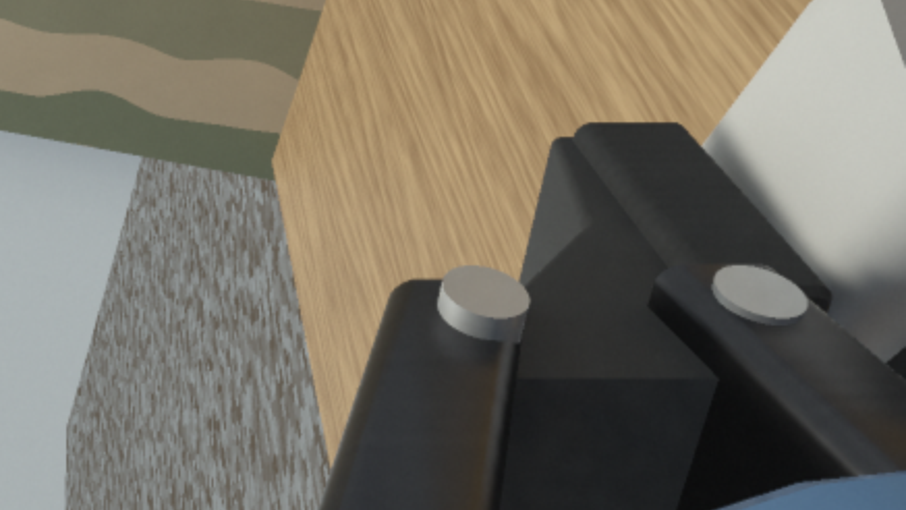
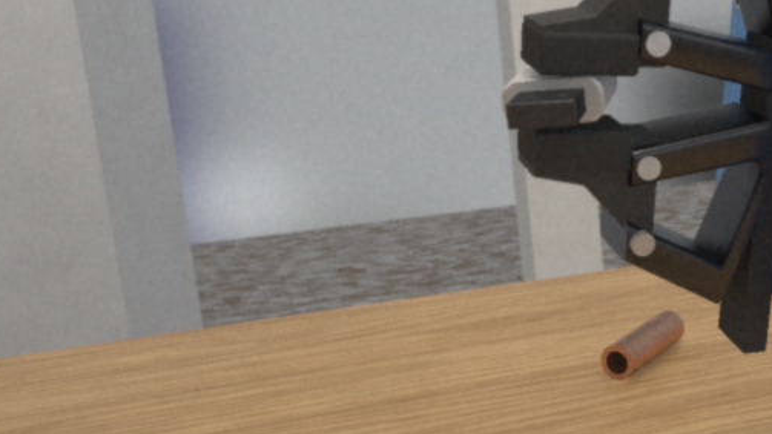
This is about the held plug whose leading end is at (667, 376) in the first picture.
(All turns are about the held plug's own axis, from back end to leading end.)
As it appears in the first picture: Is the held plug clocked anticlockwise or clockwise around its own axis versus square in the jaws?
clockwise
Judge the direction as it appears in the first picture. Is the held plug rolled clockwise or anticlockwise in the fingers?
clockwise
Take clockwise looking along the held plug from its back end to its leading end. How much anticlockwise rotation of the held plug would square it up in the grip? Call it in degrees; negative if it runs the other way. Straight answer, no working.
9
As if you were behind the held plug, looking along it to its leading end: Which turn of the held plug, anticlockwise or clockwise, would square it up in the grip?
anticlockwise
